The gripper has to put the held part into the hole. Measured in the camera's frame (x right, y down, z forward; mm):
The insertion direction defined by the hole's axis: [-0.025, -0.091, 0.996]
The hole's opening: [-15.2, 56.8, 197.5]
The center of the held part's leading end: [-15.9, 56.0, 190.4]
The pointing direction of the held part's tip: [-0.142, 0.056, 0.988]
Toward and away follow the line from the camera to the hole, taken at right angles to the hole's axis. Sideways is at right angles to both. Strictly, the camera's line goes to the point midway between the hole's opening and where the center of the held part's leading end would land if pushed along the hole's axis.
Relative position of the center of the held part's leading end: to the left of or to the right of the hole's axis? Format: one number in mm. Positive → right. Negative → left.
-1.1
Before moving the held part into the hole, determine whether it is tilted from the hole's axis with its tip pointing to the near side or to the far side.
Far side
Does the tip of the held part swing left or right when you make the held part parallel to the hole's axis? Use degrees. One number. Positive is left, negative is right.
-5
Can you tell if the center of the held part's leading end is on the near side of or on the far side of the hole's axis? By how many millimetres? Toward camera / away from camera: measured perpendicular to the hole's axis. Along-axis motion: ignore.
1.2 mm to the near side
